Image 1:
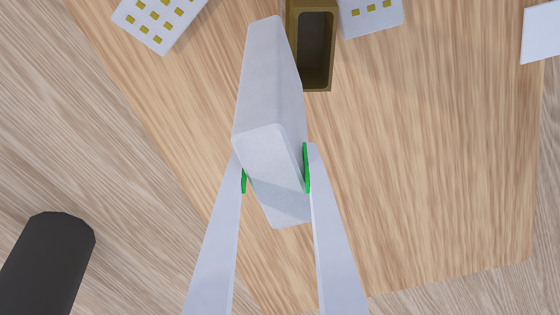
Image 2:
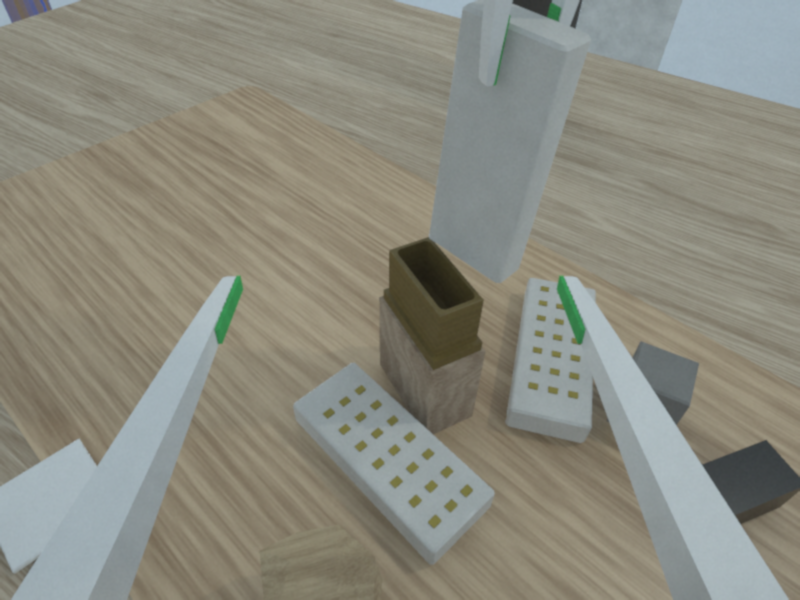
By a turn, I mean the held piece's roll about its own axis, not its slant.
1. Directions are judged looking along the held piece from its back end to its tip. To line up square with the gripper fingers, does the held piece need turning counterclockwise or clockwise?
clockwise
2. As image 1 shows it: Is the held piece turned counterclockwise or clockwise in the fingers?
counterclockwise
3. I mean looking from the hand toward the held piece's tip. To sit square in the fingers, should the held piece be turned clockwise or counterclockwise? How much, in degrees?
clockwise, 18°
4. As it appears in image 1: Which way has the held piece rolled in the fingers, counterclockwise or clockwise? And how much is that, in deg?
counterclockwise, 18°
